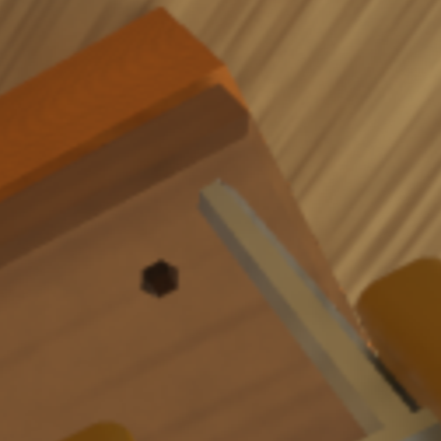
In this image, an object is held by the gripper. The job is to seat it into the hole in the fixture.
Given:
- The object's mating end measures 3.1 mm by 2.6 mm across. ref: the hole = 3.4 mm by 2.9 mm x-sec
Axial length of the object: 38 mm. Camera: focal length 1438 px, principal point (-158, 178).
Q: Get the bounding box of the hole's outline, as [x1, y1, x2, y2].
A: [140, 260, 178, 297]
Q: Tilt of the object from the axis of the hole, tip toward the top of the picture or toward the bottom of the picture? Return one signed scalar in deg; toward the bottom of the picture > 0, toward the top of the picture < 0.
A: -1
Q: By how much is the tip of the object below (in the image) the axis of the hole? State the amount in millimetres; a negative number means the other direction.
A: -8.3
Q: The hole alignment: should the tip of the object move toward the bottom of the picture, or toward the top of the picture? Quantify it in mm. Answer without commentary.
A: down, 8.3 mm
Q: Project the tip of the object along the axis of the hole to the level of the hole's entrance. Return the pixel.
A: (201, 180)
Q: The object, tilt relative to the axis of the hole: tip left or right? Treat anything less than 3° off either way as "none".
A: none
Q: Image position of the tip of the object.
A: (215, 198)
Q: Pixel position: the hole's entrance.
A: (159, 279)
